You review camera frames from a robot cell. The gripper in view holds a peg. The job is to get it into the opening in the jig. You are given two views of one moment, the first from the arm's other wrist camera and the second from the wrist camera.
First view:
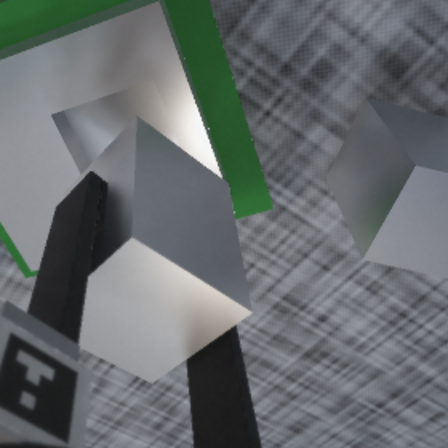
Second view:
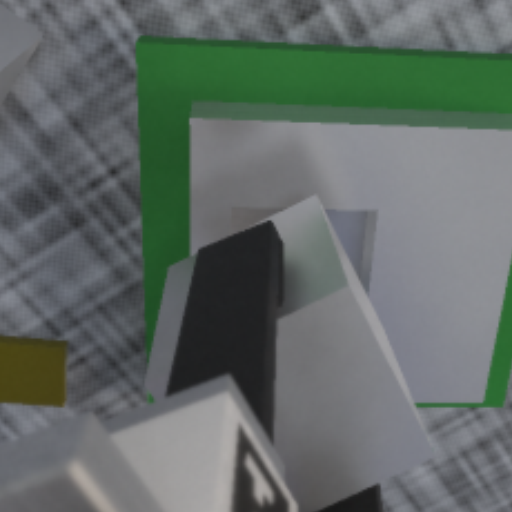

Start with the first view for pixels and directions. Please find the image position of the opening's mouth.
(122, 144)
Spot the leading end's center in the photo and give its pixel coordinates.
(145, 188)
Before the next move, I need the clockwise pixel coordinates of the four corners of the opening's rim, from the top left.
(50, 114), (153, 79), (190, 173), (94, 202)
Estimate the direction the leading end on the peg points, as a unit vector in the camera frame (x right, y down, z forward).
[-0.01, -0.60, 0.80]
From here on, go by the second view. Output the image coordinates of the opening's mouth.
(301, 274)
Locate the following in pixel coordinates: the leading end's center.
(278, 297)
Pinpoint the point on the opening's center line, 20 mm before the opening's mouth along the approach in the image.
(307, 314)
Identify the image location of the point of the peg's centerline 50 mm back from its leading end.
(296, 421)
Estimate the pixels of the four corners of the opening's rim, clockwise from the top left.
(231, 207), (377, 210), (364, 335), (228, 334)
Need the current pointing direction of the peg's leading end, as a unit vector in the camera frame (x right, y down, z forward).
[-0.09, -0.36, 0.93]
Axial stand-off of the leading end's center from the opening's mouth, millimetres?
22.7 mm
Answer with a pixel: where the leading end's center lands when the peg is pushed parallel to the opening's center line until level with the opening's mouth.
(273, 253)
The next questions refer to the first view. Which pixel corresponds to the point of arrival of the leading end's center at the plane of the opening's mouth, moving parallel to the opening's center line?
(148, 152)
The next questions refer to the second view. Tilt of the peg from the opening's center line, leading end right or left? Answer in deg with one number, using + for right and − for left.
-0.8
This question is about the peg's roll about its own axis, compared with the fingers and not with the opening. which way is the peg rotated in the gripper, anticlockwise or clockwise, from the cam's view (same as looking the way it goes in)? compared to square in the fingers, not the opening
anticlockwise
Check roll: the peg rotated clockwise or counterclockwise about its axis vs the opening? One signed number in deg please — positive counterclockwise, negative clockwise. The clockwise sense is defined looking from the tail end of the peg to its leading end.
+29.0
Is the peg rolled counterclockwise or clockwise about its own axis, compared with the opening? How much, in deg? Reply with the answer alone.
Counterclockwise, 29.0 deg
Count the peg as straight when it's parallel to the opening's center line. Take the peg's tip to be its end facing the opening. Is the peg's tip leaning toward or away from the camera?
It's leaning away from the camera.
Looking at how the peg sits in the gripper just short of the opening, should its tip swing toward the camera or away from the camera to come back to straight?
Its tip should swing 5.1° toward the camera.
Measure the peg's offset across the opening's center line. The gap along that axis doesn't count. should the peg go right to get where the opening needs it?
yes
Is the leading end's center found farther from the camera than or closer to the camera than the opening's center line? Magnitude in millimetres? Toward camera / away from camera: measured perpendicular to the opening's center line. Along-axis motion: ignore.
Closer, 6.9 mm
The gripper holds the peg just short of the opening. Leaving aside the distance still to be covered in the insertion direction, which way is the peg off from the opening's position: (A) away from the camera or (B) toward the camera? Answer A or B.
B
